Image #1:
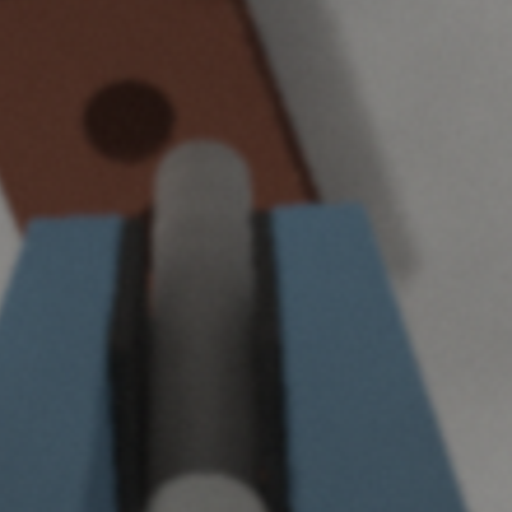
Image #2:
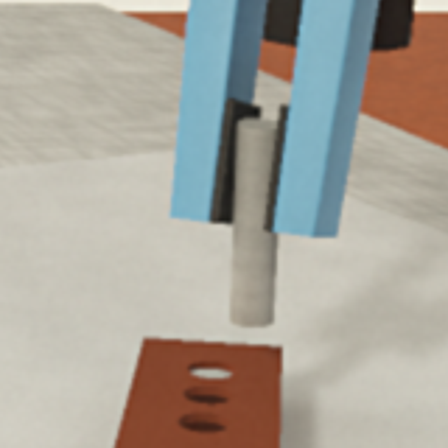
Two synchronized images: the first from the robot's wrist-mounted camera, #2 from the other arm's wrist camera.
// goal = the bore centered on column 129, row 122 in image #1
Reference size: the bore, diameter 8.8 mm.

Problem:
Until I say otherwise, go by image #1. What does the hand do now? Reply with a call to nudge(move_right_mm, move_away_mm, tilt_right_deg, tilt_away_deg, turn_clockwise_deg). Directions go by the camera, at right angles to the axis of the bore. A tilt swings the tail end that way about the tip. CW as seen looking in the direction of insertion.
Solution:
nudge(-6.7, 1.0, 0, -2, 0)
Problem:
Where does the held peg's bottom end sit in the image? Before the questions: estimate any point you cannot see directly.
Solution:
(203, 181)
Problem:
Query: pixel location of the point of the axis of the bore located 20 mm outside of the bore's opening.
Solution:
(121, 262)
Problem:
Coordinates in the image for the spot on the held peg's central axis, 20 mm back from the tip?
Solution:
(204, 348)
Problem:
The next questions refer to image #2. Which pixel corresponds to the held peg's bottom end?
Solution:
(251, 320)
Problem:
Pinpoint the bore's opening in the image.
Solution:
(211, 369)
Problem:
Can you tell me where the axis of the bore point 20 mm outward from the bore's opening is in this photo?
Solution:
(217, 263)
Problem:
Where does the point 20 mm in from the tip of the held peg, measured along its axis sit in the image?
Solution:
(256, 213)
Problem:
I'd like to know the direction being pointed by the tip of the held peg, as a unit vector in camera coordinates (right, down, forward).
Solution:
[-0.05, 0.95, 0.29]
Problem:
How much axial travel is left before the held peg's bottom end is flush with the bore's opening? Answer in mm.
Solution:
10.2 mm
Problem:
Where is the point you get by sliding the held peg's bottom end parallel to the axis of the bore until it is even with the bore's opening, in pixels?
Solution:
(248, 374)
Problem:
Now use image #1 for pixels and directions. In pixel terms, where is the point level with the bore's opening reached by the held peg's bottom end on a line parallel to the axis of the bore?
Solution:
(202, 114)
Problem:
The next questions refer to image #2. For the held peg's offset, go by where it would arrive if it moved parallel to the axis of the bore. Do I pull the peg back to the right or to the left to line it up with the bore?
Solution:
left
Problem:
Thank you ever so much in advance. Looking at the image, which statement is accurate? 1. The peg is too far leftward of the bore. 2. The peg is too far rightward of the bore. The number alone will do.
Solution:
2
